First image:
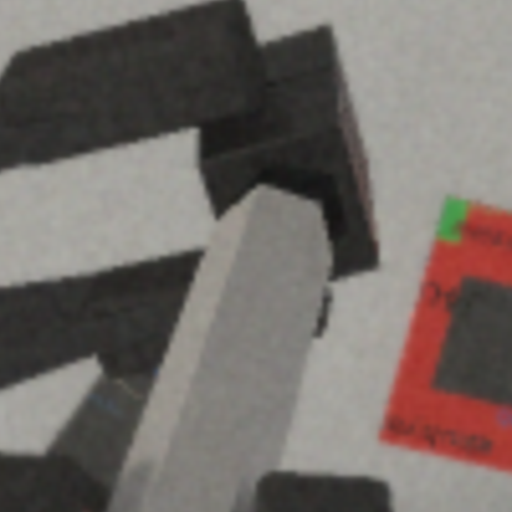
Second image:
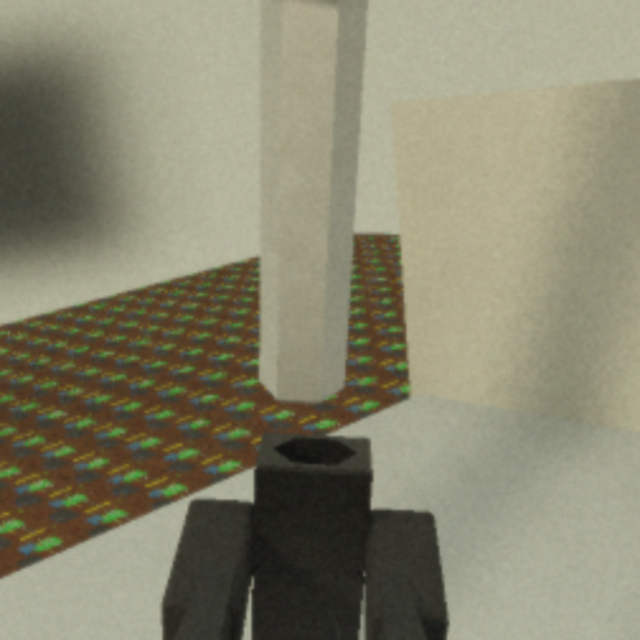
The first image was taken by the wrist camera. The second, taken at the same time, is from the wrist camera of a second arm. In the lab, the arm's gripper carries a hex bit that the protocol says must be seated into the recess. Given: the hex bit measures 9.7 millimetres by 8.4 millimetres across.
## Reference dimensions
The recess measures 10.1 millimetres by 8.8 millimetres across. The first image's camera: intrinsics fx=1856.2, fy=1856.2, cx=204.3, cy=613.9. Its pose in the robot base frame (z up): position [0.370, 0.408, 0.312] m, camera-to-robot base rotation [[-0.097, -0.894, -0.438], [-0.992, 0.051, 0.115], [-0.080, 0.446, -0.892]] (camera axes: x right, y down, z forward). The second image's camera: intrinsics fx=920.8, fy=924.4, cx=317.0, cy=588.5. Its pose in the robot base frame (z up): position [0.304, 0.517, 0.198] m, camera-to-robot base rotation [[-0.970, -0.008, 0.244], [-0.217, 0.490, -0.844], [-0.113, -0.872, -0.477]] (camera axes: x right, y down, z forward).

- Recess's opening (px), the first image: [290, 218]
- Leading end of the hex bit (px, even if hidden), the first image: [275, 237]
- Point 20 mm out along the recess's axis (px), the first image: [293, 328]
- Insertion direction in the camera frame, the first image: [0.03, -0.58, 0.81]
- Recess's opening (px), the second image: [315, 450]
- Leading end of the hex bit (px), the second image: [301, 389]
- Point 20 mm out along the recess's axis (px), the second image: [324, 274]
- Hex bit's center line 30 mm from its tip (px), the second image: [311, 93]
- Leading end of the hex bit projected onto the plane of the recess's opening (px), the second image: [298, 451]
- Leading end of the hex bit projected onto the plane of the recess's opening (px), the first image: [275, 199]
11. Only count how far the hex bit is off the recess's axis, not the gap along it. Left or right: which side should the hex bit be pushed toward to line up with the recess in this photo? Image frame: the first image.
right
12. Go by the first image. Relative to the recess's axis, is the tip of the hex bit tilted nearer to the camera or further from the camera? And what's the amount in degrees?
Nearer, 2°
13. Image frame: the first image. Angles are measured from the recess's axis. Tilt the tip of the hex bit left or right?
Left
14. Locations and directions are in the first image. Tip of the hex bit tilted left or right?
Right
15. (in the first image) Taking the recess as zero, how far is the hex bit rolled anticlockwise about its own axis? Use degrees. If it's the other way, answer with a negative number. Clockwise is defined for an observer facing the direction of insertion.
-2
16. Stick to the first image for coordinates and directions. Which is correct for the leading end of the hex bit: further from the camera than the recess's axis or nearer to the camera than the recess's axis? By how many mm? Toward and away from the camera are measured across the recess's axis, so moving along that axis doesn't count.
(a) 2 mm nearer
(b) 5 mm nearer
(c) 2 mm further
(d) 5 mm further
a
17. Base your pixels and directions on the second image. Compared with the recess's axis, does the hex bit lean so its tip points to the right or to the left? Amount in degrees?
Right, 1°
